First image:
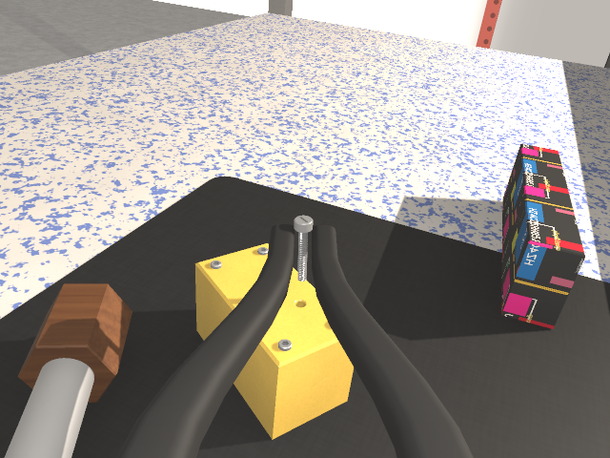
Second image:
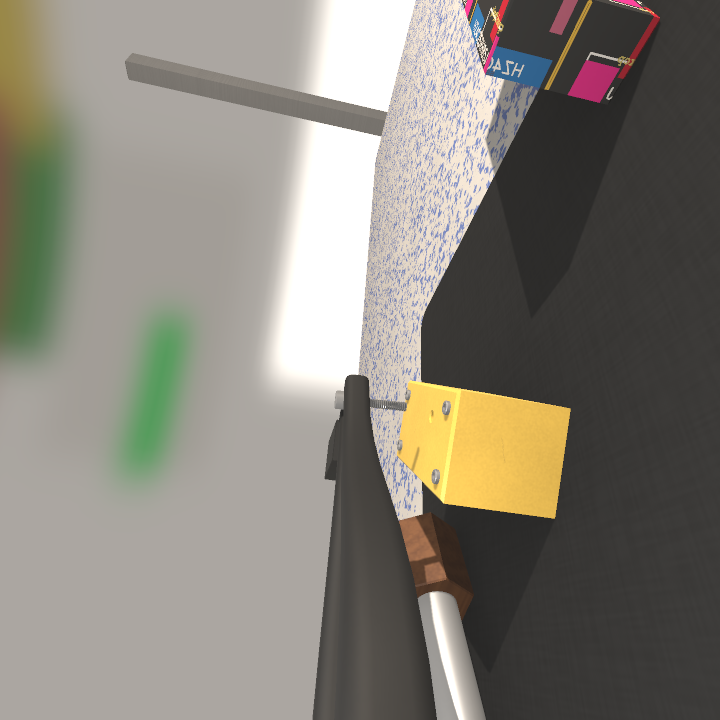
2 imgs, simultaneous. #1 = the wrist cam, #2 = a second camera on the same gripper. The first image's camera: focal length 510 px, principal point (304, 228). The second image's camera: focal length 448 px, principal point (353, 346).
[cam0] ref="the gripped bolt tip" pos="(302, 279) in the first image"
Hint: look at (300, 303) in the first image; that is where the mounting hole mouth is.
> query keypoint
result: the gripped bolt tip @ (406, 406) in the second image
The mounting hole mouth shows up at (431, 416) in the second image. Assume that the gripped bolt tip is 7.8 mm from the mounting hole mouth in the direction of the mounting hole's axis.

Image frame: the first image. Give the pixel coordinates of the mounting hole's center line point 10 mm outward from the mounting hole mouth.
(303, 278)
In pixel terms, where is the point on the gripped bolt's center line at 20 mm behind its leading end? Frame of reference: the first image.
(303, 225)
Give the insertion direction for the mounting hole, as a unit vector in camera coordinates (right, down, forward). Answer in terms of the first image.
[-0.09, 0.85, 0.51]
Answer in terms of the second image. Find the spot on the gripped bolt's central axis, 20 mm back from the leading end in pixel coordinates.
(342, 400)
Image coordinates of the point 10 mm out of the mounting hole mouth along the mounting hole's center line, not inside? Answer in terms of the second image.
(400, 411)
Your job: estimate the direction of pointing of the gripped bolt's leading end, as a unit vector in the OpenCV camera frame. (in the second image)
[0.99, 0.11, 0.07]
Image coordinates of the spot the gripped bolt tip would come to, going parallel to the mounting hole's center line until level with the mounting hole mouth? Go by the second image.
(429, 410)
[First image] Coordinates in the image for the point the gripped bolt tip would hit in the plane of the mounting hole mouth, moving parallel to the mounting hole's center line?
(300, 297)
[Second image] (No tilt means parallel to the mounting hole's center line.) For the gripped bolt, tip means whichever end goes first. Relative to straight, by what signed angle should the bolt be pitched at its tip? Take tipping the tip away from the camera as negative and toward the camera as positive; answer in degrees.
-2.4°
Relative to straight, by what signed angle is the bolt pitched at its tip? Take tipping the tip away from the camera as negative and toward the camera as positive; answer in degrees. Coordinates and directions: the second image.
+2.4°
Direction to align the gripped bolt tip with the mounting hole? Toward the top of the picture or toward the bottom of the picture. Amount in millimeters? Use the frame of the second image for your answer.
down, 1.7 mm
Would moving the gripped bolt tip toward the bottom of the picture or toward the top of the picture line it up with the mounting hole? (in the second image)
down
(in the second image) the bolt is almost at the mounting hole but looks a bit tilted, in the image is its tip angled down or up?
its tip is angled up.
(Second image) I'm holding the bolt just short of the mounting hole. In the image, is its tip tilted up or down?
Up
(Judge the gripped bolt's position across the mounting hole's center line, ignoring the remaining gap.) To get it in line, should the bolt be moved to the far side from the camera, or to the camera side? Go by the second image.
To the camera side, 2.3 mm.
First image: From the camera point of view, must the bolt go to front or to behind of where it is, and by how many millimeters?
To front, 2.8 mm
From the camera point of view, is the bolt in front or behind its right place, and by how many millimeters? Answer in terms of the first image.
Behind, 2.8 mm
